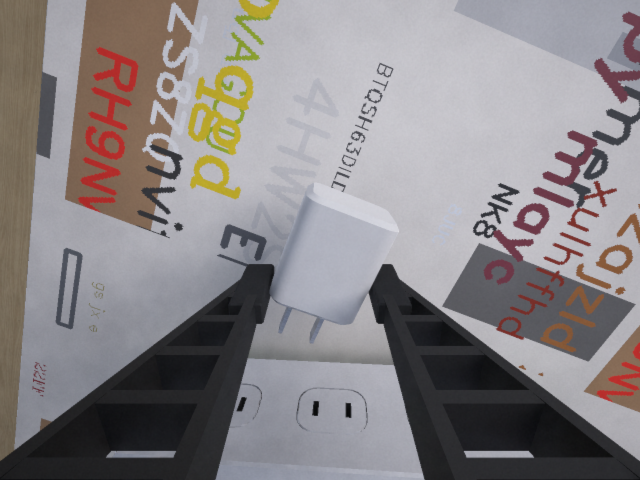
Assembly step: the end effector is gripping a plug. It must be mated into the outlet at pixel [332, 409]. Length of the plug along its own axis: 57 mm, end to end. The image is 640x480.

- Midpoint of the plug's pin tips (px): (295, 333)
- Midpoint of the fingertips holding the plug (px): (320, 272)
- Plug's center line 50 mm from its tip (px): (345, 220)
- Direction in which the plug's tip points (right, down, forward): [-0.36, 0.87, 0.33]
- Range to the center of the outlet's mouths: 14.4 cm
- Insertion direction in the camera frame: [0.00, 0.94, 0.33]
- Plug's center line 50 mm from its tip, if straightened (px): (292, 209)
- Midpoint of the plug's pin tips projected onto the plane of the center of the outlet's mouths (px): (297, 389)
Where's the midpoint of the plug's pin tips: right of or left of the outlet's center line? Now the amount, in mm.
Left, 13.9 mm
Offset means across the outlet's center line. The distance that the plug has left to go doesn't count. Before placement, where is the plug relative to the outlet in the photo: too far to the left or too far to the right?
It's too far to the left.
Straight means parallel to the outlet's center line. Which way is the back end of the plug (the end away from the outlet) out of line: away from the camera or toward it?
Toward it
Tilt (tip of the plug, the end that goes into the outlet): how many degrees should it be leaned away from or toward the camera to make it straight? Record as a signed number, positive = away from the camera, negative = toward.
-2°
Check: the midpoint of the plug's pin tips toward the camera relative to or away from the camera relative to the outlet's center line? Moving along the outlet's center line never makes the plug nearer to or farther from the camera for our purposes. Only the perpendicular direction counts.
Away
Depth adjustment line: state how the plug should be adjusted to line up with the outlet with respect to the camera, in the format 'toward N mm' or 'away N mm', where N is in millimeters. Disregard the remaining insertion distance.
toward 10.5 mm
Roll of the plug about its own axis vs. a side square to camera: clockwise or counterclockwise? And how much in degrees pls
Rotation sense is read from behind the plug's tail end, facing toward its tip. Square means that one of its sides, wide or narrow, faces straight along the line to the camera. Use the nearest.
Counterclockwise, 11 degrees
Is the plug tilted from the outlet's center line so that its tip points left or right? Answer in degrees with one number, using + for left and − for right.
21
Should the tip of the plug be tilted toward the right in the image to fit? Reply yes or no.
yes
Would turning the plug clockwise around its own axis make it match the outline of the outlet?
Yes
